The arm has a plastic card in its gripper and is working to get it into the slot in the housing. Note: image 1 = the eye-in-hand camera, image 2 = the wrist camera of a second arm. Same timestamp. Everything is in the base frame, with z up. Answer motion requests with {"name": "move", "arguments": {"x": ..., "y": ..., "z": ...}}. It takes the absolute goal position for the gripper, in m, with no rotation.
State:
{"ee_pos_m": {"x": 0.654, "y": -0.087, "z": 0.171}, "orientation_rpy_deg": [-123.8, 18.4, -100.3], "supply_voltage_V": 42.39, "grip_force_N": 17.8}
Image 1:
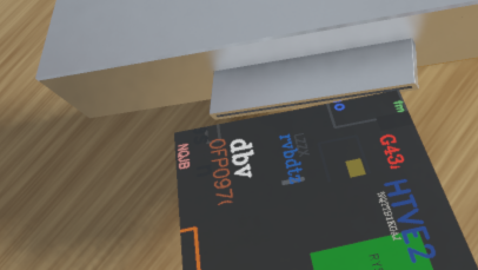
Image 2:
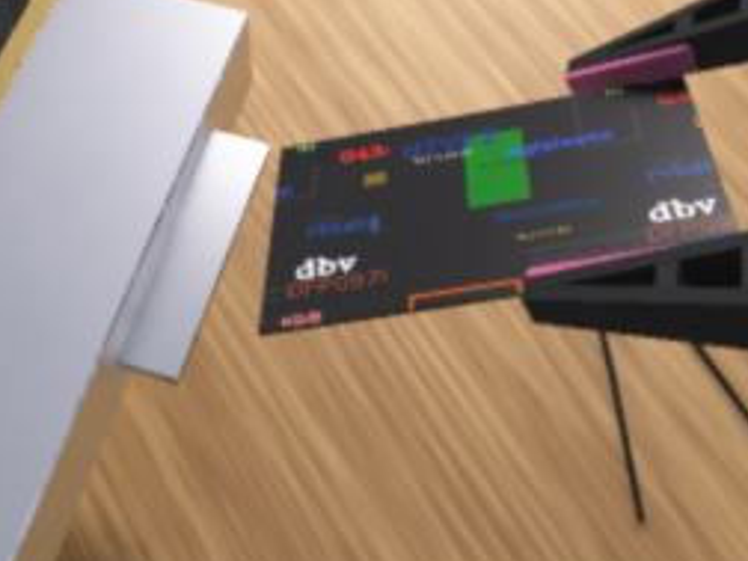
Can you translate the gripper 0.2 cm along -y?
{"name": "move", "arguments": {"x": 0.654, "y": -0.089, "z": 0.171}}
